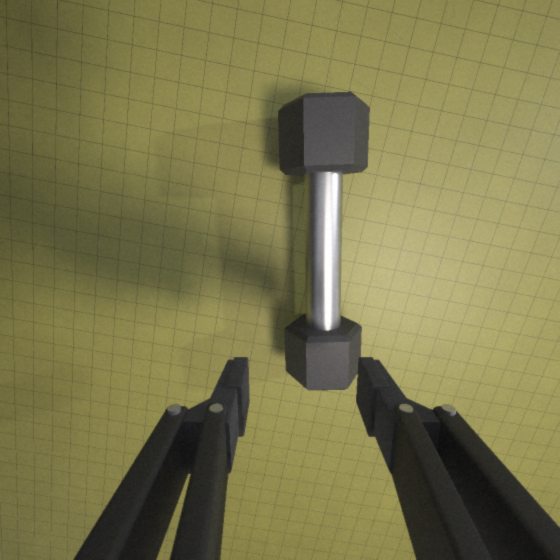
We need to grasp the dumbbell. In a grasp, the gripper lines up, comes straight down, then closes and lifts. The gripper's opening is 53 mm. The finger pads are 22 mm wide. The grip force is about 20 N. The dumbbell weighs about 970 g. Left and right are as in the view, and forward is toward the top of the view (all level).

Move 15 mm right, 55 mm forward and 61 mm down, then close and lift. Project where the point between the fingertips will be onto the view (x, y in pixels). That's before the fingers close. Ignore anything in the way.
(322, 249)

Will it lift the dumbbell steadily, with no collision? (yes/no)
no
